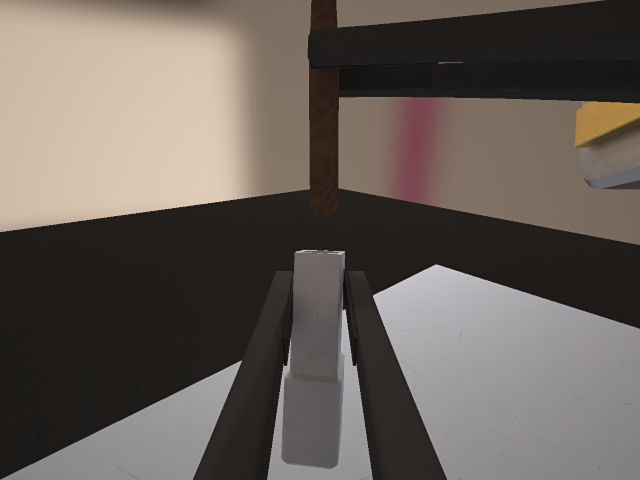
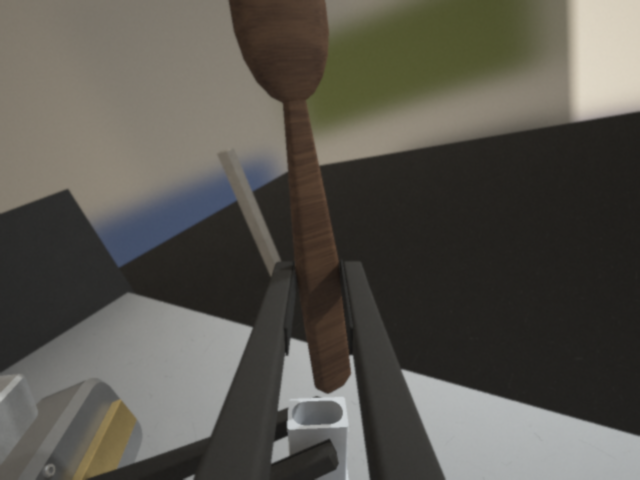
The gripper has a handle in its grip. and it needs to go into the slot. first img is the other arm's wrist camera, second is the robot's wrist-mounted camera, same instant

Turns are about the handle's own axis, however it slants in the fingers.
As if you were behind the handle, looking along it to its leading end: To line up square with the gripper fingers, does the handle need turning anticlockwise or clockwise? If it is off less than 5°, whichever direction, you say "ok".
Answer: Clockwise
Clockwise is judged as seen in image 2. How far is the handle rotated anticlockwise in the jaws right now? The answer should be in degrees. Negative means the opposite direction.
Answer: 30
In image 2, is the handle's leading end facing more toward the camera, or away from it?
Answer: Away
